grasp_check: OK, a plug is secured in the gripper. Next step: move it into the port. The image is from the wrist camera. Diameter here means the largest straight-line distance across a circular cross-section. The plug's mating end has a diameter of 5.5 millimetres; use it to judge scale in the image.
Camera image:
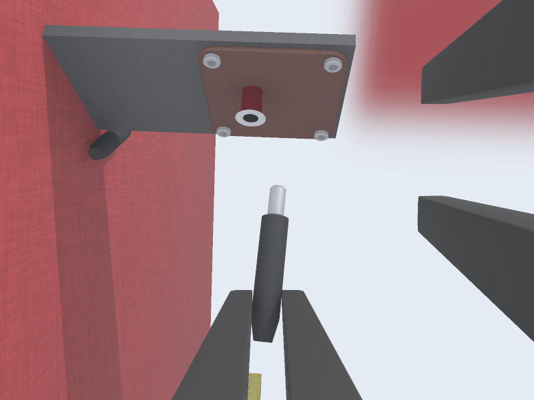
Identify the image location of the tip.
(278, 186)
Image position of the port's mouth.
(250, 118)
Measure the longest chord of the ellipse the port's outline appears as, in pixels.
16
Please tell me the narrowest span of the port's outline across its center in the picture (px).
8
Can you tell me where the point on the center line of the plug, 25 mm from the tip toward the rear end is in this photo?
(271, 259)
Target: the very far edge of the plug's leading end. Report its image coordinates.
(278, 188)
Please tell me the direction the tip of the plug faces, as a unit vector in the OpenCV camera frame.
[0.10, -0.95, 0.30]
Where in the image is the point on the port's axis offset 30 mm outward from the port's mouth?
(245, 188)
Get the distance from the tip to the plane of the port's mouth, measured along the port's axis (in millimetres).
35
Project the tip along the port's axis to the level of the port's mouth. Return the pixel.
(282, 101)
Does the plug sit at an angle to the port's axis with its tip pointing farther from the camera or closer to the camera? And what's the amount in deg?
6° closer
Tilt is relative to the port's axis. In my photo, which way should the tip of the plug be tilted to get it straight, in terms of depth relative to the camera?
Away from the camera
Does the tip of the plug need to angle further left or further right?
Further left
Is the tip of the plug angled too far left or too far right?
Too far right
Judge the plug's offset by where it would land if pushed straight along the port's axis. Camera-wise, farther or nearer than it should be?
Nearer
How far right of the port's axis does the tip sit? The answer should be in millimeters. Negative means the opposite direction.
12
